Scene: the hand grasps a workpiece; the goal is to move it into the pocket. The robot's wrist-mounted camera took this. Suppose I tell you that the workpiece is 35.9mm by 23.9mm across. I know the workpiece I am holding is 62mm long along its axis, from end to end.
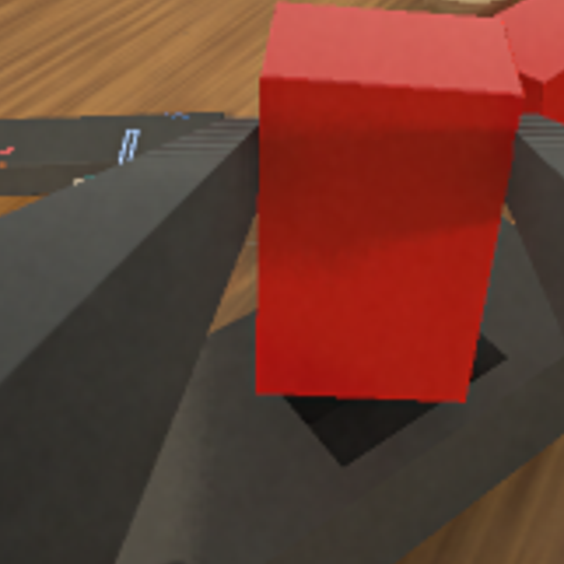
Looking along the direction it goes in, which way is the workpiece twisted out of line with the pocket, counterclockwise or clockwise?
It's twisted 37° clockwise out of line.

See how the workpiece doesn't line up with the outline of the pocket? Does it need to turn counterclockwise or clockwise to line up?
counterclockwise

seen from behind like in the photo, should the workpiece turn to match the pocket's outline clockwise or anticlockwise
anticlockwise

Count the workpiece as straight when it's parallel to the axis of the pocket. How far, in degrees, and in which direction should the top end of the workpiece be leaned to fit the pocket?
4° to the left

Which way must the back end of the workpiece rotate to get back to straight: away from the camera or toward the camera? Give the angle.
Toward the camera, 3°

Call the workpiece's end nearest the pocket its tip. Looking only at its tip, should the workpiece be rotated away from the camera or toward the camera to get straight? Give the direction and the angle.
Away from the camera, 3°

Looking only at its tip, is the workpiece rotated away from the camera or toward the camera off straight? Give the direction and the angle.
Toward the camera, 3°

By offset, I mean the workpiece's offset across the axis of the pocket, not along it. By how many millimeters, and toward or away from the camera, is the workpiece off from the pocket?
3.5 mm toward the camera.

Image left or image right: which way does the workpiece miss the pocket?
Image left
